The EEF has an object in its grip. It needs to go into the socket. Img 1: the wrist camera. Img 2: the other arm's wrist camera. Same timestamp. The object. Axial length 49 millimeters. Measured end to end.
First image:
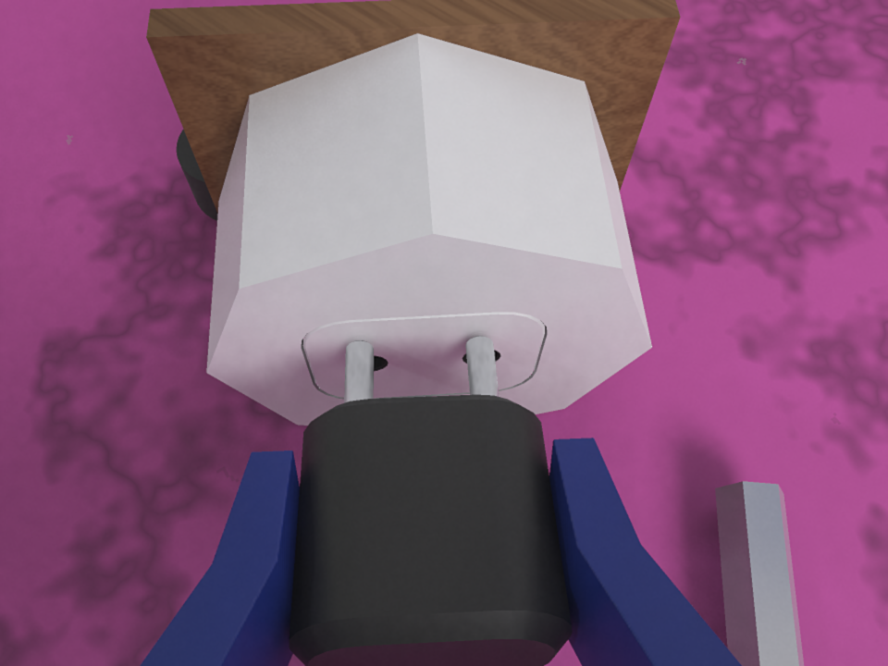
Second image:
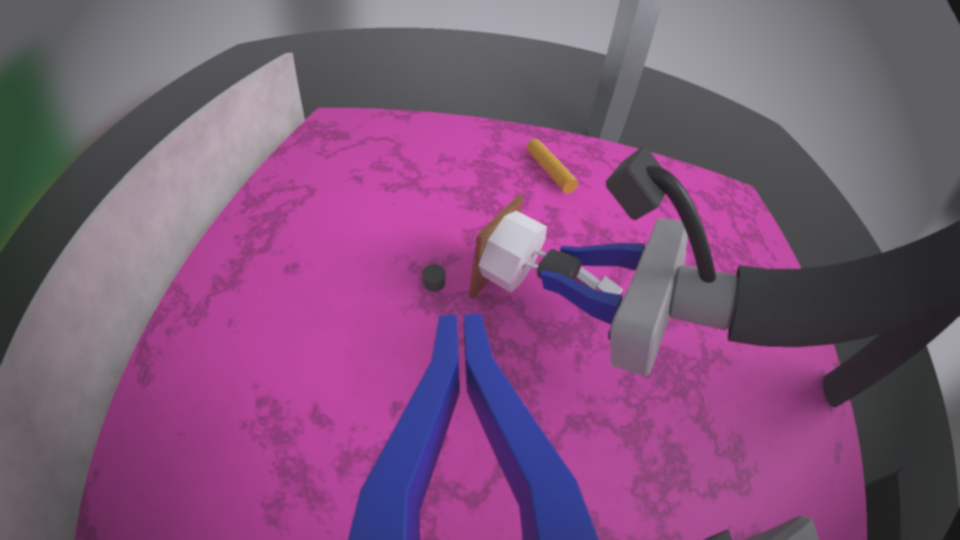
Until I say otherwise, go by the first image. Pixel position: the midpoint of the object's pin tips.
(419, 344)

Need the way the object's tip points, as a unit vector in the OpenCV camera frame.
[-0.05, -0.78, 0.62]

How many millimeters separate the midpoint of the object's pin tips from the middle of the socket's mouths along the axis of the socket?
1 mm

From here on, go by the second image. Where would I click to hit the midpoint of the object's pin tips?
(530, 256)

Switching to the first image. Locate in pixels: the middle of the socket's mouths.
(425, 360)

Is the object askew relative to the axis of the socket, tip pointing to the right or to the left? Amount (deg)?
right, 1°

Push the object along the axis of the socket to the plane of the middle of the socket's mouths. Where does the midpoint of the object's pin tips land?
(419, 340)

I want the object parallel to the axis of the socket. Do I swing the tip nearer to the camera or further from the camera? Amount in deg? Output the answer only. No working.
nearer, 11°

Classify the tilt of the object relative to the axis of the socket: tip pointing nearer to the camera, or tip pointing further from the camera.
further

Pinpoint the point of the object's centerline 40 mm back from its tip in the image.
(429, 592)

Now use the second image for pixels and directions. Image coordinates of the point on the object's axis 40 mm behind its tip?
(567, 271)

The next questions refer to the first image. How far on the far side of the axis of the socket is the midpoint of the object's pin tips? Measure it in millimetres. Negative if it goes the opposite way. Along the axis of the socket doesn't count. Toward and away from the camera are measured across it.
-8

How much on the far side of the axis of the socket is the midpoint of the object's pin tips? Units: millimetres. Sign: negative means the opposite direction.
-8

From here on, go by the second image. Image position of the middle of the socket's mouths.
(528, 260)

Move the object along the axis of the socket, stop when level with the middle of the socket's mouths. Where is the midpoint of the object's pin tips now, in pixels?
(529, 256)

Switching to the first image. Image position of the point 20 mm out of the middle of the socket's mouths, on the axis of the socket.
(432, 476)

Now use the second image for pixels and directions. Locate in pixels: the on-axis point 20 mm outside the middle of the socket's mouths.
(545, 270)
